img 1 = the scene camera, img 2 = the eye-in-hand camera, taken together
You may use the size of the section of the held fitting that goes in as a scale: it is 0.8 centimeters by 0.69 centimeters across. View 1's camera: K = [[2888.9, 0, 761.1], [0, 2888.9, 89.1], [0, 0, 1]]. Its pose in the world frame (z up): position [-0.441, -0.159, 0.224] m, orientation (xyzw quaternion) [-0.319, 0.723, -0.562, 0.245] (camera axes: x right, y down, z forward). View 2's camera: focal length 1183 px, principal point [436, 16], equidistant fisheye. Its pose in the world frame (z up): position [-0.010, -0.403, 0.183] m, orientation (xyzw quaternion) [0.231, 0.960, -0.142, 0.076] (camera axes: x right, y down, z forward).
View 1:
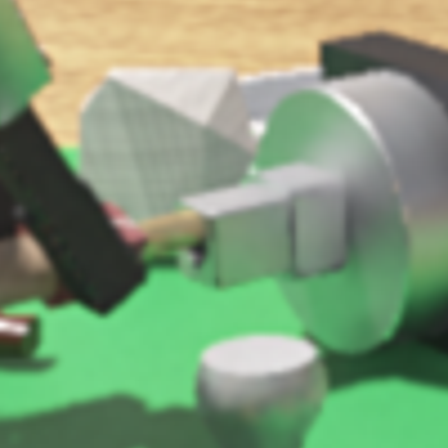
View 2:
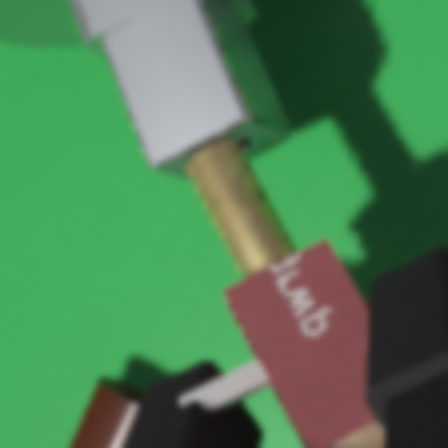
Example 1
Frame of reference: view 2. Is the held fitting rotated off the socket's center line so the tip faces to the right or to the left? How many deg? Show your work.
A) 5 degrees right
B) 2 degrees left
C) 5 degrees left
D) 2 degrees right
Tip at [212, 154]
30 mm back along its center line: [335, 384]
If it were straight, that would be at [316, 394]
The difference has a component of 22.2 px to the right
At about 9.08 px/mm, that's 22.2 / 9.08 = 2.4 mm
Its tail end leans asin(2.4 / 30) = 5° that way, so its tip points to the left
Final answer: C

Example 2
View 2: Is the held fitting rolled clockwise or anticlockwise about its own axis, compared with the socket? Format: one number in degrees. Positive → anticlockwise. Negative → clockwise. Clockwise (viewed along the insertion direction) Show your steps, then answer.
Across its tip, its midline runs from [185, 167] to [238, 141]
Matched to the socket, that would run from [188, 169] to [236, 138]
So it's rolled about 21° clockwise
Final answer: -21

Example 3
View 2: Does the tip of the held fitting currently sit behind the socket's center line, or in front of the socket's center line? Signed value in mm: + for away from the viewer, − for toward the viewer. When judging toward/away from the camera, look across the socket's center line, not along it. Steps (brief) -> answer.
View 2: tip at [212, 154], socket at [225, 154]
View 1: tip at [193, 226], socket at [196, 245]
Let g be the gap along the axis, d the offset away from view 2's camera, and s the offset to the right in view 2
s ≈ -1.4 mm
In view 2 it looks -0.6 mm out along the axis: 0.96 g + 0.28 d = -0.6
In view 1 it looks -3.7 mm across the axis (down is positive): 0.79 d + 0.61 s = -3.7
Solving: g = 0.4 mm, d = -3.6 mm
Final answer: -3.6
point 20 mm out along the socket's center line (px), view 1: [105, 266]
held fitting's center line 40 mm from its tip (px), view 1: [16, 272]
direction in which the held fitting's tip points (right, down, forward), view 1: [0.68, -0.17, 0.72]
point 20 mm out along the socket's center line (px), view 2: [291, 308]
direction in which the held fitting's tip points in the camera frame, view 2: [-0.50, -0.81, 0.32]
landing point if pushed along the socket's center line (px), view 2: [210, 150]
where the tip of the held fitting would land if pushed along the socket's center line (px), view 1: [194, 226]
